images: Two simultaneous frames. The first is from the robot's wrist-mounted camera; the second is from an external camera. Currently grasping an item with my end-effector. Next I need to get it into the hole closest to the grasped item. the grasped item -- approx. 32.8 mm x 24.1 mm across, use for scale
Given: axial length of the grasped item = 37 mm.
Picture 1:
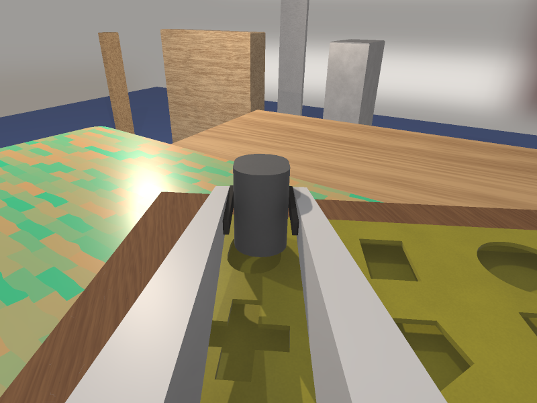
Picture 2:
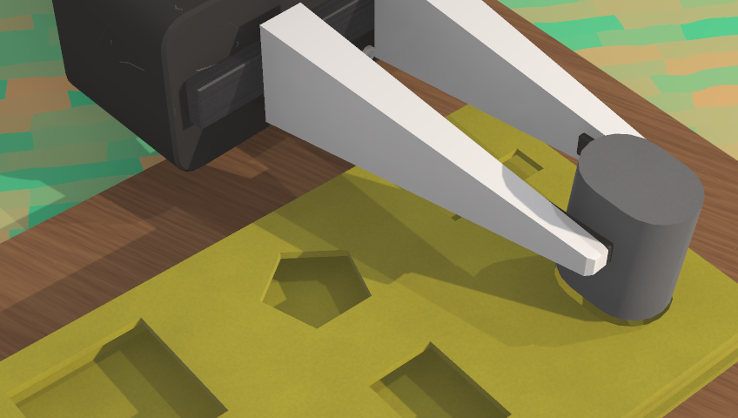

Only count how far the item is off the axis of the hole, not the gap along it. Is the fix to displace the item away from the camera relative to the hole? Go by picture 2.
Yes

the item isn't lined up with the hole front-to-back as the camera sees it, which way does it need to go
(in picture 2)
back, away from the camera

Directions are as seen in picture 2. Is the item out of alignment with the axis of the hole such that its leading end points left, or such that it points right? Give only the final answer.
Left

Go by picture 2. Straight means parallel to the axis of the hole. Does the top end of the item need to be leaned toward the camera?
No

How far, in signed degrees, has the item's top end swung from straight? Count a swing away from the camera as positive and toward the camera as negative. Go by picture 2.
-3°

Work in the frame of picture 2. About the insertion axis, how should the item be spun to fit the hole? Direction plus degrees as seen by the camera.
CW 5°

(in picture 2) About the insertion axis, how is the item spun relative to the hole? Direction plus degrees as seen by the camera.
CCW 5°
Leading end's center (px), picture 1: (260, 238)
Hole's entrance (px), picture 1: (255, 250)
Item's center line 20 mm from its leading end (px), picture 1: (261, 199)
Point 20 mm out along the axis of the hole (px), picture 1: (255, 214)
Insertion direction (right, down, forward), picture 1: [-0.02, 0.89, 0.46]
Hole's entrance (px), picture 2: (613, 281)
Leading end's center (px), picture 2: (613, 274)
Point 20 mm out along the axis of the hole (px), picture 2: (621, 228)
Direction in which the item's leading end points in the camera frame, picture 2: [-0.06, 0.67, 0.74]
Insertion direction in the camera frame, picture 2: [0.01, 0.72, 0.69]
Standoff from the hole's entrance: 6 mm
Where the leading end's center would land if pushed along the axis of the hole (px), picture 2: (611, 289)
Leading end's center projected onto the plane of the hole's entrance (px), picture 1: (260, 248)
